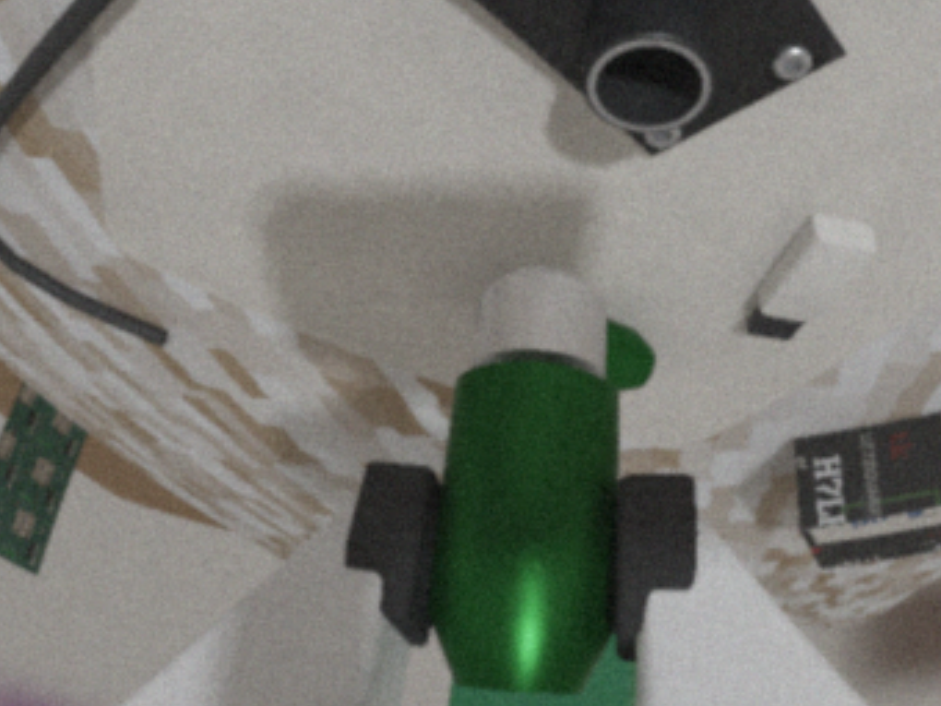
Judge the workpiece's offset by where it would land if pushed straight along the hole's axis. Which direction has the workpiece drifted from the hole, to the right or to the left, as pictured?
It has drifted to the left.
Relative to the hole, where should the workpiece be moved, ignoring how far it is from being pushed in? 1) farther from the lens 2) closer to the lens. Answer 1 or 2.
2
